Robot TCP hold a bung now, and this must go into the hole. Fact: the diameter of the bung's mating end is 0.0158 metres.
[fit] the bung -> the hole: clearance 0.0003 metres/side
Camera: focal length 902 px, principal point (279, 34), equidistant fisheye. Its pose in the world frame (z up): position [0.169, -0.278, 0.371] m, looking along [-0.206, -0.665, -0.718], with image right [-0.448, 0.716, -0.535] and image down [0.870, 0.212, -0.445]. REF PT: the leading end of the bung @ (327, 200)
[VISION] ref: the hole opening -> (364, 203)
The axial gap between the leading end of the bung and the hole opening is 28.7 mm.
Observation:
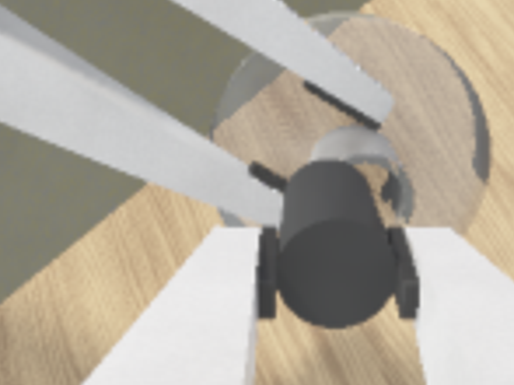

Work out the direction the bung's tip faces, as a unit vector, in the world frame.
[-0.36, -0.68, -0.63]
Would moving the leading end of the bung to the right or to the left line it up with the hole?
Right
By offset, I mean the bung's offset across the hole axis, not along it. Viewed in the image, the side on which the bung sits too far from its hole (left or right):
Left
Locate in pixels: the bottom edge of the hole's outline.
(363, 241)
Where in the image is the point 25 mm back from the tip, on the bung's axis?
(335, 263)
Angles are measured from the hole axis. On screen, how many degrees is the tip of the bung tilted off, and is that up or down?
5°, up
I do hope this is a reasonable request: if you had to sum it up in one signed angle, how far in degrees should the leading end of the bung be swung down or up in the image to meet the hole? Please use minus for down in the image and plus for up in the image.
-5°
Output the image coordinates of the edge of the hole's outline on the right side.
(404, 202)
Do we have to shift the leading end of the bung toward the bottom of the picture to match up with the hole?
Yes
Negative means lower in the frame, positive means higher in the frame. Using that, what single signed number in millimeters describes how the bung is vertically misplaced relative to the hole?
+8.6 mm
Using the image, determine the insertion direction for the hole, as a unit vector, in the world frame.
[-0.28, -0.68, -0.68]
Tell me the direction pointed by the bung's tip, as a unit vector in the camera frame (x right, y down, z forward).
[0.01, -0.18, 0.98]
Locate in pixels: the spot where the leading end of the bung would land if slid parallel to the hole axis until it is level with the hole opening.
(321, 161)
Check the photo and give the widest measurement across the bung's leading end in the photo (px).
88 px
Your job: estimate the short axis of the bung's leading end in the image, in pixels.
82 px
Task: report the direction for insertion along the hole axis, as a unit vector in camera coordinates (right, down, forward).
[0.01, -0.09, 1.00]
